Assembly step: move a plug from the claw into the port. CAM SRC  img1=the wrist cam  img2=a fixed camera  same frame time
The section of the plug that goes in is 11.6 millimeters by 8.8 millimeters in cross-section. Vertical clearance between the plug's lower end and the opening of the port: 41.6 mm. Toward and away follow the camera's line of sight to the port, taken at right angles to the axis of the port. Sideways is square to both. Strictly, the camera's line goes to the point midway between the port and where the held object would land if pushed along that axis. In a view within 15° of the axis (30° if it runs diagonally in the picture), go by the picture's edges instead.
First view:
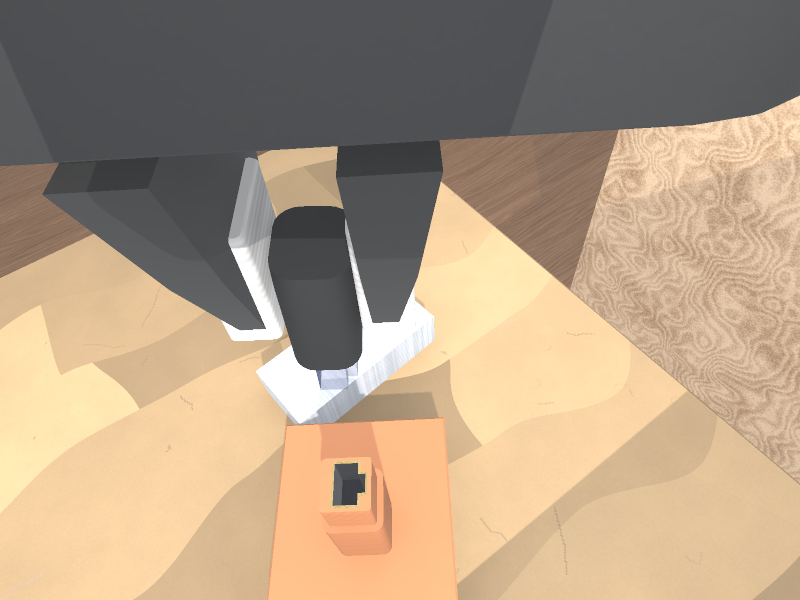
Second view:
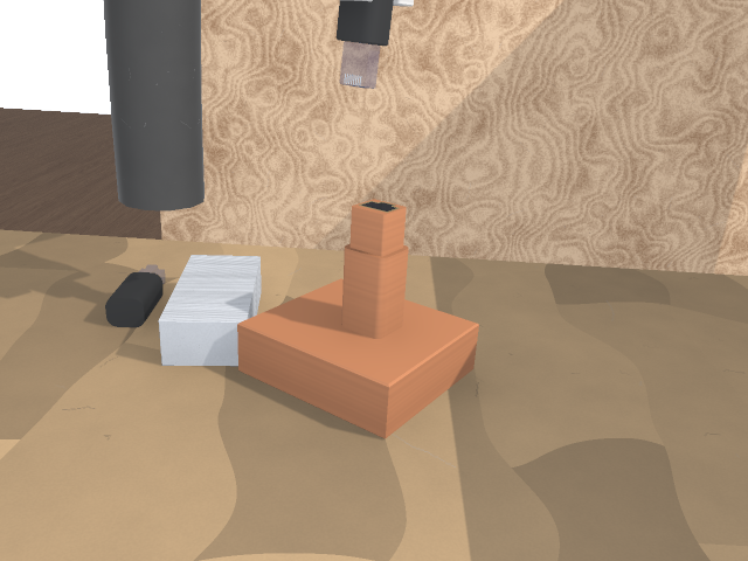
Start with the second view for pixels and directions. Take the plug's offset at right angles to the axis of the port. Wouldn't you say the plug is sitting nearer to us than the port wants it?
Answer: No

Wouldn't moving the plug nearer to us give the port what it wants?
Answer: Yes

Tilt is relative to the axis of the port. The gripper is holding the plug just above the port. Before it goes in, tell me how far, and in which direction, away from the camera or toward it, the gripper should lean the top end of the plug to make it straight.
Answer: 3 degrees, toward the camera

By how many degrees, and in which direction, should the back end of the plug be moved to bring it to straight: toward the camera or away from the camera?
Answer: 3°, toward the camera

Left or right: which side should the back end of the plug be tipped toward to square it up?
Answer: Left

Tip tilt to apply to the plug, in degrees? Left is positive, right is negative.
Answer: -4°
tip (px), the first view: [335, 368]
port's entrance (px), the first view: [345, 483]
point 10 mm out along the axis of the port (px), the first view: [340, 472]
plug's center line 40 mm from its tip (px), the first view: [316, 266]
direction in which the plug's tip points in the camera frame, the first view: [-0.01, 0.57, 0.82]
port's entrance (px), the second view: [379, 206]
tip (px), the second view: [357, 86]
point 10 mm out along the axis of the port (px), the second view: [380, 180]
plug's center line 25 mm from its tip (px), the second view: [365, 13]
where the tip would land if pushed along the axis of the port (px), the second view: [352, 197]
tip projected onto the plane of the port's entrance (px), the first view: [358, 434]

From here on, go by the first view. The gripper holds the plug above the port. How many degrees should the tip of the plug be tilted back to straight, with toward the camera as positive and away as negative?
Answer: +3°

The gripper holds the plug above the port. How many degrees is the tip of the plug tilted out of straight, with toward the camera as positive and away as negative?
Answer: -3°
